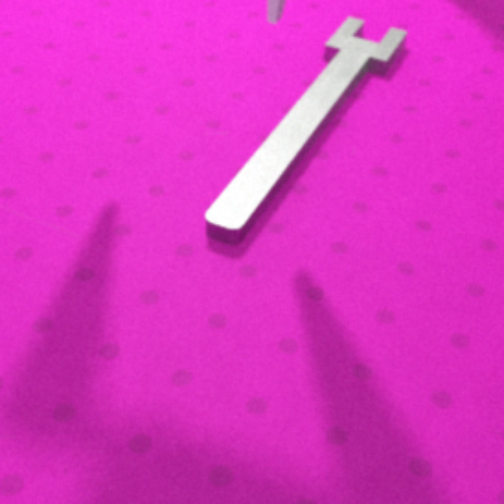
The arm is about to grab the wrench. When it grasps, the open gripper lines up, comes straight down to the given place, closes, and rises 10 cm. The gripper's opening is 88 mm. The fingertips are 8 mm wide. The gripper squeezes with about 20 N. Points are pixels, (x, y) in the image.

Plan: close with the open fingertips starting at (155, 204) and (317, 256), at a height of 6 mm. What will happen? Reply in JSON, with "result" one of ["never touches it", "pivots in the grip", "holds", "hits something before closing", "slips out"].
{"result": "pivots in the grip"}
